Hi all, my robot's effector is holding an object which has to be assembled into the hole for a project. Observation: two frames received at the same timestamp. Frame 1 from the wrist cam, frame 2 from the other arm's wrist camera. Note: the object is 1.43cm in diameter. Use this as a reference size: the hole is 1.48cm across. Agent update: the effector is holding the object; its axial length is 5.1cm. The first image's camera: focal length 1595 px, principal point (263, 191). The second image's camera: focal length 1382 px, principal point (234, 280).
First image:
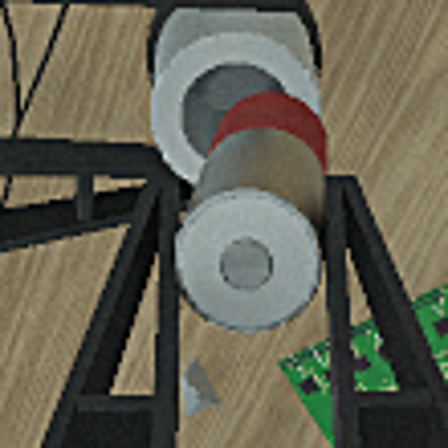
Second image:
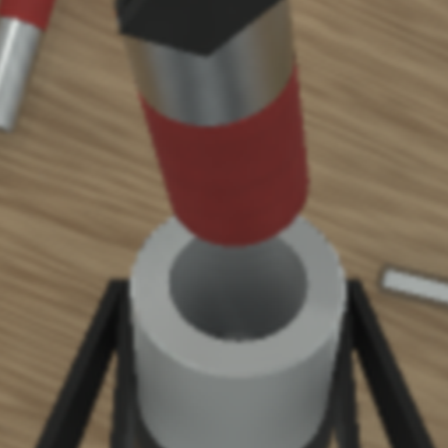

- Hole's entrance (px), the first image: (236, 116)
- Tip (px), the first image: (271, 147)
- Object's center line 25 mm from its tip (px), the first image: (260, 197)
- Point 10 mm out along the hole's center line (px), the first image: (237, 142)
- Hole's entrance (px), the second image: (238, 282)
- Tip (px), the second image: (238, 186)
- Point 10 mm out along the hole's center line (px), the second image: (241, 228)
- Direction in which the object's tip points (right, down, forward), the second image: [0.10, 0.46, 0.88]
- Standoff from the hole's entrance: 11.2 mm
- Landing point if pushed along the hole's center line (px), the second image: (235, 249)
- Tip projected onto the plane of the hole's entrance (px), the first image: (268, 116)
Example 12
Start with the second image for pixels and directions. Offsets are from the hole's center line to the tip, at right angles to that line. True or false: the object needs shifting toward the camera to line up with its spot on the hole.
True
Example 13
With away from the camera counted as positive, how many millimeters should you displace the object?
-4.2 mm
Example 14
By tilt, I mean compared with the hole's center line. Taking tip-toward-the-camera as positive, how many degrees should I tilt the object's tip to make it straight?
6 degrees
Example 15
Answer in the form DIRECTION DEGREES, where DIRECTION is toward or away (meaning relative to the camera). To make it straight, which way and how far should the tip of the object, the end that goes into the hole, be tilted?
toward 6
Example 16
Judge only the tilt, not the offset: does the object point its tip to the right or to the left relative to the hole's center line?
Right
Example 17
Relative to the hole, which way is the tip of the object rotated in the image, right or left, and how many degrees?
Right, 7 degrees
